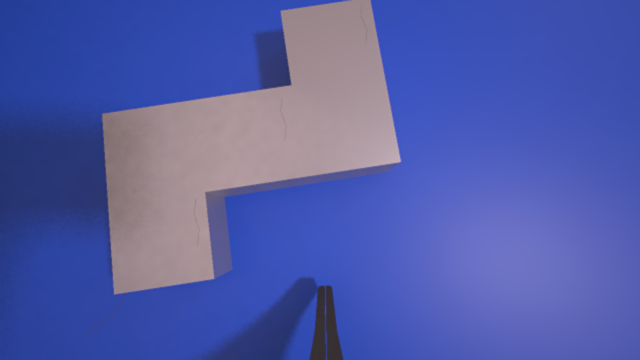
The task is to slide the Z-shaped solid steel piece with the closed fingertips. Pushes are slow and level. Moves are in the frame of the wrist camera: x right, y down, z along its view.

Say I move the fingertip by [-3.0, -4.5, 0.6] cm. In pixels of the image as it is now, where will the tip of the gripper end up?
[229, 139]

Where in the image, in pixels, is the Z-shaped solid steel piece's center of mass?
[255, 145]

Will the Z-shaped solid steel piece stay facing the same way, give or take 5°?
No.

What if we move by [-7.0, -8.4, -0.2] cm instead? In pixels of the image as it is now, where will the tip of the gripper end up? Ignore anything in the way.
[83, 3]

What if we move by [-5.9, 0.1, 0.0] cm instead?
[127, 293]
